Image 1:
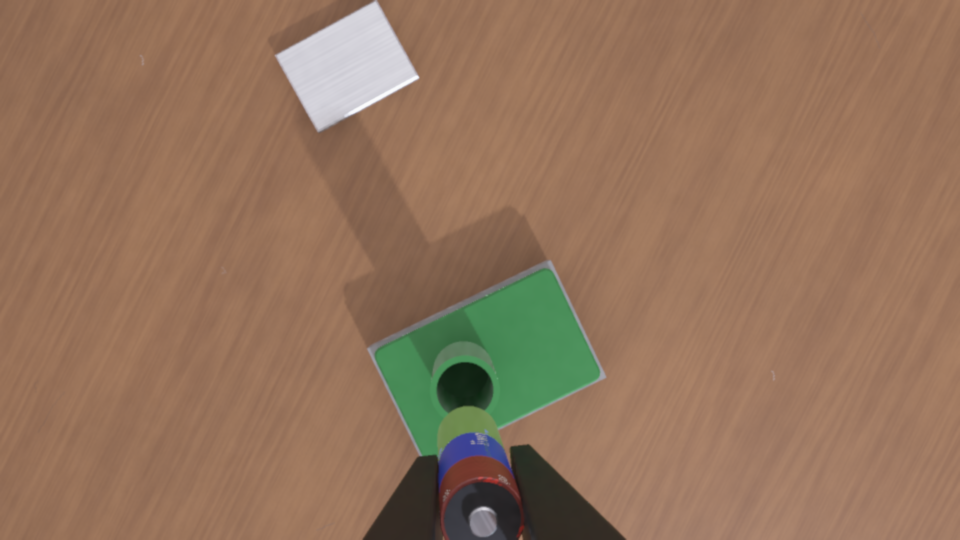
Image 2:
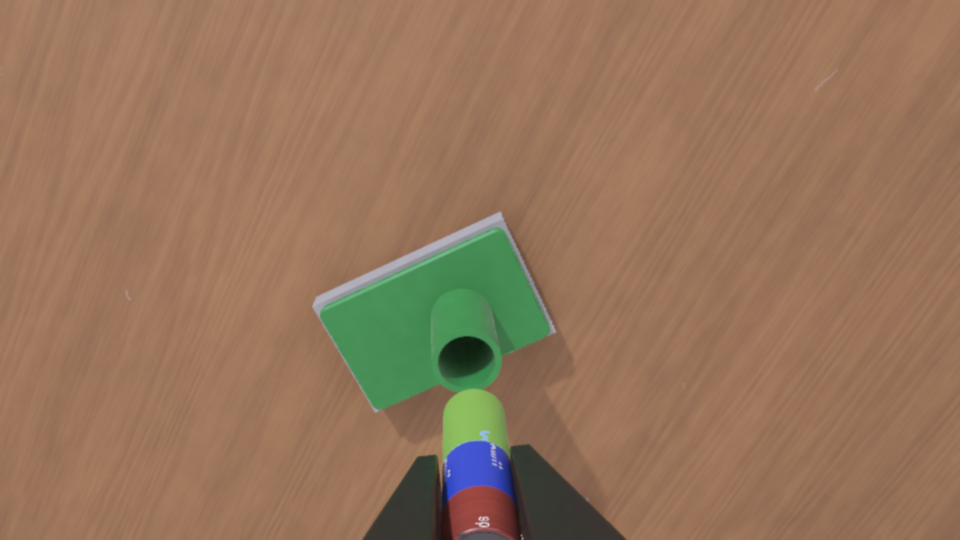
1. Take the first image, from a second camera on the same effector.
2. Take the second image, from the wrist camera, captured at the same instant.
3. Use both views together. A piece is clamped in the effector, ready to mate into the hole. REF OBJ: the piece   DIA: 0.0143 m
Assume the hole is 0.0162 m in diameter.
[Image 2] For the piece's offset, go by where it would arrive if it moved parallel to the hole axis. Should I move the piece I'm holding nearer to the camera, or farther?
I should move it farther.
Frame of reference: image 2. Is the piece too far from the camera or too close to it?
Too close to the camera, by 4 mm.
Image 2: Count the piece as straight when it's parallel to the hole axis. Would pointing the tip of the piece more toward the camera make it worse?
No
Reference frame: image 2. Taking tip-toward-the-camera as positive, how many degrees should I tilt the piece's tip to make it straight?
2 degrees
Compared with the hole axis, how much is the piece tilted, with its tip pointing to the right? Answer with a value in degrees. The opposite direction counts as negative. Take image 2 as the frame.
1
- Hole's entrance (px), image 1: [465, 390]
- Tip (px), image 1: [467, 436]
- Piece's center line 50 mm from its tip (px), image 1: [482, 519]
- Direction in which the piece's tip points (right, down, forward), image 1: [-0.07, -0.05, 1.00]
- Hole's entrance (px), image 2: [466, 362]
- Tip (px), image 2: [473, 415]
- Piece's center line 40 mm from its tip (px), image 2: [480, 526]
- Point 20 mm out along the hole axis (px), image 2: [470, 397]
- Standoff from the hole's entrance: 3.5 cm
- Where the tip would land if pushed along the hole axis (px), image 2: [466, 349]
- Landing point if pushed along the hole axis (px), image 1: [465, 404]
